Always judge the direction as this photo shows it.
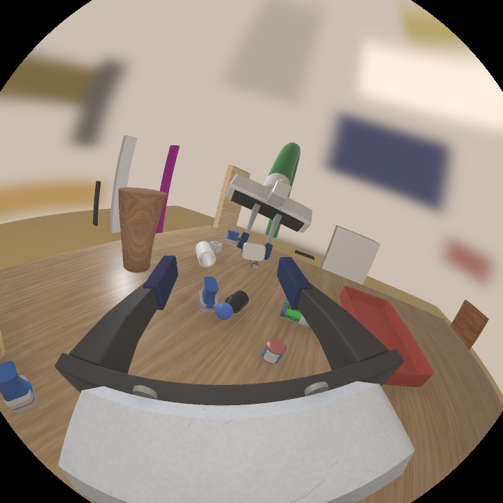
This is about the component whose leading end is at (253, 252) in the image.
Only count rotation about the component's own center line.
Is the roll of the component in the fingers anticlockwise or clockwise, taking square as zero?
anticlockwise

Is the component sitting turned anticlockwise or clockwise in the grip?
anticlockwise
